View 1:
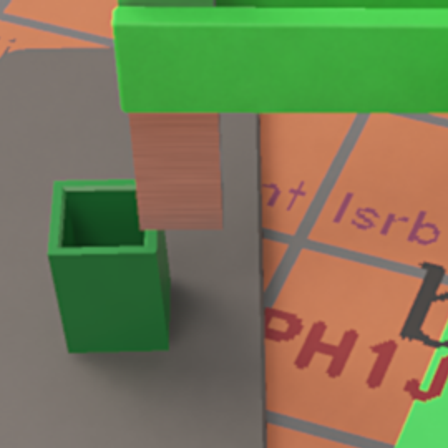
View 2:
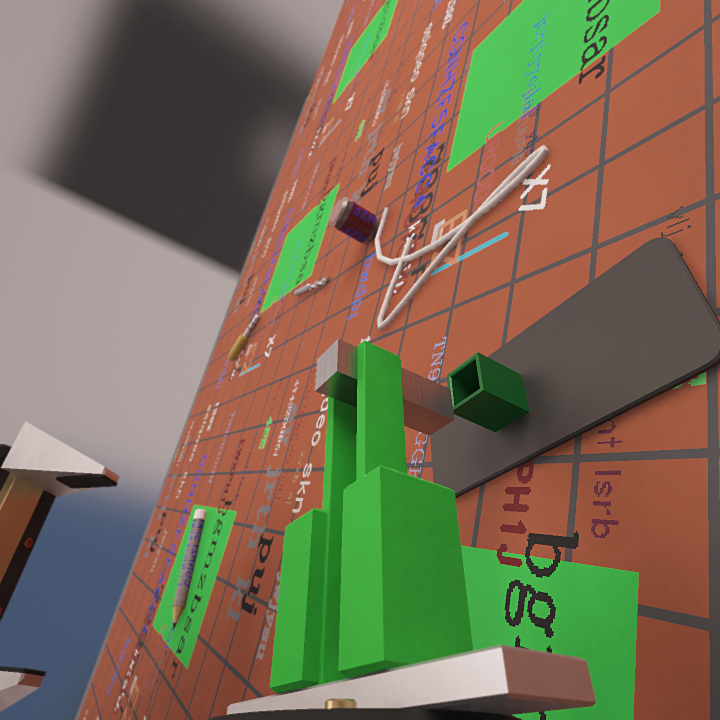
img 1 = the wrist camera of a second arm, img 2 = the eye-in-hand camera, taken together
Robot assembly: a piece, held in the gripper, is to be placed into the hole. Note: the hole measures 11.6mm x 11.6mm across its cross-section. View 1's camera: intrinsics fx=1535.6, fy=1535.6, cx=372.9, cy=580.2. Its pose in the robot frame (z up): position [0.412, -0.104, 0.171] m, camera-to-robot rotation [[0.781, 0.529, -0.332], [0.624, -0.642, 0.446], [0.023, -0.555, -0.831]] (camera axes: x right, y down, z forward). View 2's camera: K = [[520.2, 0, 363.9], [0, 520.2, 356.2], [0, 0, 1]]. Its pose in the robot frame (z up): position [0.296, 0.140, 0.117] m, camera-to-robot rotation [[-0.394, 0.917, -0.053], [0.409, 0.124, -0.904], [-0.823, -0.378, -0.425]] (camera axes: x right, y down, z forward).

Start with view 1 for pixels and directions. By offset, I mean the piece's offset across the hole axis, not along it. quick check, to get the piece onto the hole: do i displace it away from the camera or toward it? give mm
away from the camera, 6 mm
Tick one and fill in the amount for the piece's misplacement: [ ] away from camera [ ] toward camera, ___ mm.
Toward camera, 6 mm
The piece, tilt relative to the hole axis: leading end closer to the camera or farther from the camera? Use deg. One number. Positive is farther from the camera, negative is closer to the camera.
-0.3
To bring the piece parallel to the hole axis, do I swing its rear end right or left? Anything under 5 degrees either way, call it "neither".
neither
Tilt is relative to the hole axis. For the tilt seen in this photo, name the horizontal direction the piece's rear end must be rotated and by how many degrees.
Left, 1.5°
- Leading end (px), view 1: (182, 201)
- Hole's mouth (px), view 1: (104, 216)
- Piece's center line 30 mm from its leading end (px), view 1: (168, 11)
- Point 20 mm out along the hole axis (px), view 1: (85, 101)
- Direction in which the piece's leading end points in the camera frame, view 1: [-0.05, 0.56, 0.82]
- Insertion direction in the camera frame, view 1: [-0.02, 0.56, 0.83]
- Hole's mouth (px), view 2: (463, 382)
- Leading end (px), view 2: (440, 412)
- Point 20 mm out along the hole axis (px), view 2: (415, 358)
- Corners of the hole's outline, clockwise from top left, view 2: (450, 376), (474, 358), (478, 388), (453, 405)
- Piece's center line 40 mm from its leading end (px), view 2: (329, 366)
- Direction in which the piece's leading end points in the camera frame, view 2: [0.82, 0.36, 0.45]
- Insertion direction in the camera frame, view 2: [0.82, 0.38, 0.42]
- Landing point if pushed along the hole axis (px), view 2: (456, 419)
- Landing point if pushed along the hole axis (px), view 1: (186, 238)
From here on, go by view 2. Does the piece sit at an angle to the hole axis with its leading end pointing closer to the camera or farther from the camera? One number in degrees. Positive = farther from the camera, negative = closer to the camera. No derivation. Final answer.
1.4
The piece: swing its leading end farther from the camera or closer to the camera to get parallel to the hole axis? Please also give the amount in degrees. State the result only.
Closer, 1.4 degrees
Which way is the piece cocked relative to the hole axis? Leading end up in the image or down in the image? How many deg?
Up, 0.7 degrees
